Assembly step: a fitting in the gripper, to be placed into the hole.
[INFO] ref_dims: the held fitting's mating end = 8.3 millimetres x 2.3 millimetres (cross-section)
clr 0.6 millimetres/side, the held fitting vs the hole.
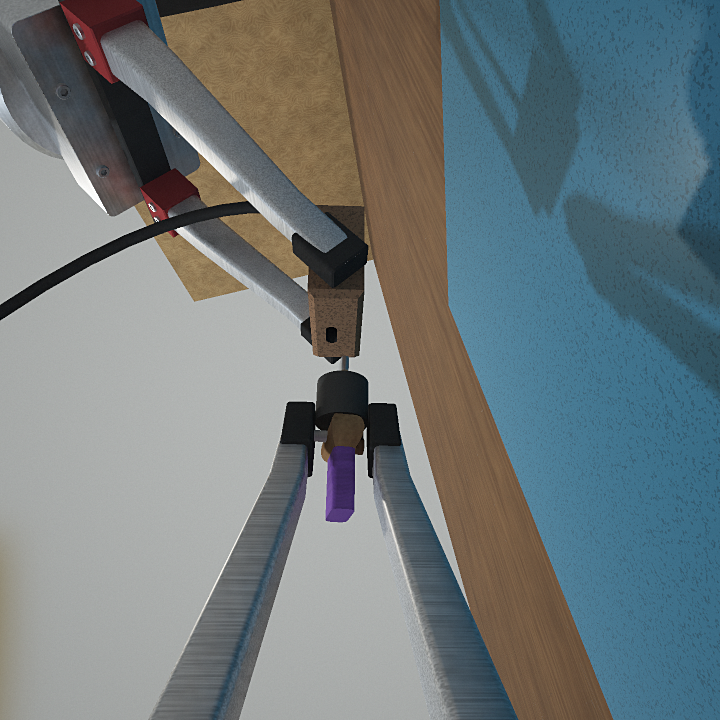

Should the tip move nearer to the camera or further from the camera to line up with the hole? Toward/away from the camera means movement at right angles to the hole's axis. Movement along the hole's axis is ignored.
Nearer
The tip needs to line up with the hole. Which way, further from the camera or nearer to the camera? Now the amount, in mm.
3.0 mm nearer
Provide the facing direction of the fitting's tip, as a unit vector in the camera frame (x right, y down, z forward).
[0.01, -0.86, 0.51]
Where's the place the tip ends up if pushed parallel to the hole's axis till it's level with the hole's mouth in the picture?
[343, 340]
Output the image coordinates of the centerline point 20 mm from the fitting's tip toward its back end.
[341, 422]
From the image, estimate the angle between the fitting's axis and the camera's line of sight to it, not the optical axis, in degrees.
59
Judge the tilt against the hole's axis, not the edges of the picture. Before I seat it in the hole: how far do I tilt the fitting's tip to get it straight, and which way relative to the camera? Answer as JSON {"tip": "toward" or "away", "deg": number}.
{"tip": "toward", "deg": 3}
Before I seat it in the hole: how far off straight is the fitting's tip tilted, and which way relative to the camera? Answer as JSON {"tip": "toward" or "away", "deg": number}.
{"tip": "away", "deg": 3}
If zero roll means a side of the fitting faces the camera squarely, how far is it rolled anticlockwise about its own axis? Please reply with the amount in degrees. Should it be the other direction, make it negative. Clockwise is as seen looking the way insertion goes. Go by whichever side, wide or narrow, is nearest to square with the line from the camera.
-10
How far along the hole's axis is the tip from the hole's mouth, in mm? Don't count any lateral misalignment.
7.7 mm
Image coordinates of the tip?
[343, 362]
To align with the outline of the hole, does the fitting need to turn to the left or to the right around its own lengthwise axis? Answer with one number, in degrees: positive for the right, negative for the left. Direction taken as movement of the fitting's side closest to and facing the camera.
-10
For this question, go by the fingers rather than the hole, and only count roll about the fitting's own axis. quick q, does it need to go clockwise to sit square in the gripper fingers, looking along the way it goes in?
no
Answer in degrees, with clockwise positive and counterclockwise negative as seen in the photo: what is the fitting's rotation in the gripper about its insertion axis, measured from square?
+10°
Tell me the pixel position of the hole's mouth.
[331, 335]
